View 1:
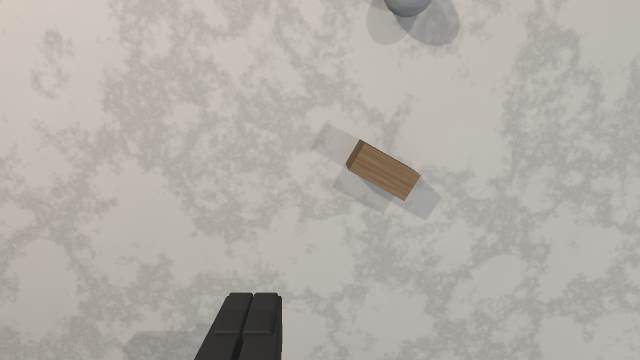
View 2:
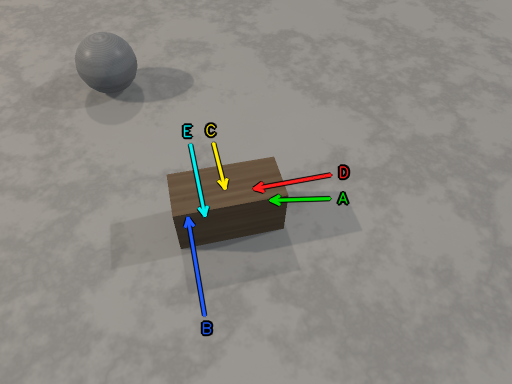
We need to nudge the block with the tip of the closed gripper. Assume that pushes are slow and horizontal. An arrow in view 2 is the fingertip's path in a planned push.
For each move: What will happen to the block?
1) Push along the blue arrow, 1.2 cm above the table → It slides, and turns clockwise by about 35° (seen from above).
